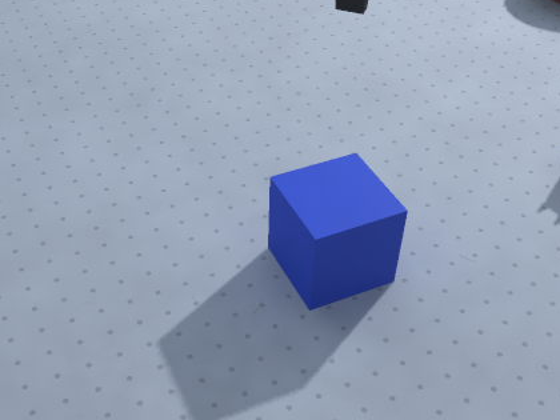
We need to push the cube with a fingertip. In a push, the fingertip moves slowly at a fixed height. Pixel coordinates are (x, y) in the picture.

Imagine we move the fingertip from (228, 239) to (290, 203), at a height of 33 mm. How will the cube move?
It slides, and turns clockwise by about 25° (seen from above).
